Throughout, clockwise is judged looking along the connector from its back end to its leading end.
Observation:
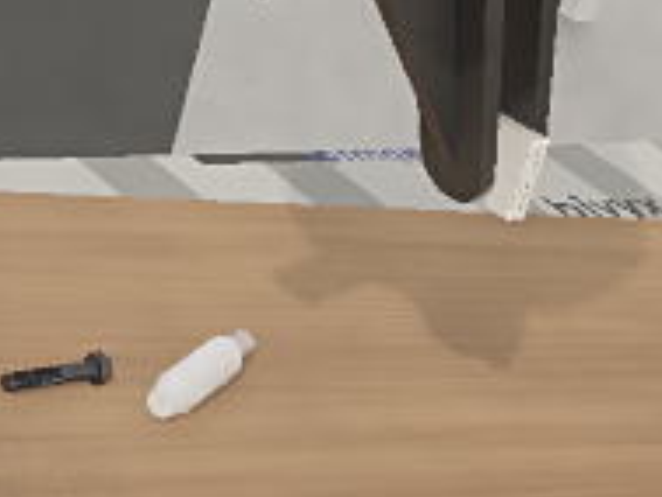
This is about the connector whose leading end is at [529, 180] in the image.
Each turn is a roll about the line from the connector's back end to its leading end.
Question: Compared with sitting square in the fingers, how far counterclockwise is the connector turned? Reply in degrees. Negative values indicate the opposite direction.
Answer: +24

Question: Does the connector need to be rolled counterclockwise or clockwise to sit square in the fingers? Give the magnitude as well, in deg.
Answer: 24° clockwise
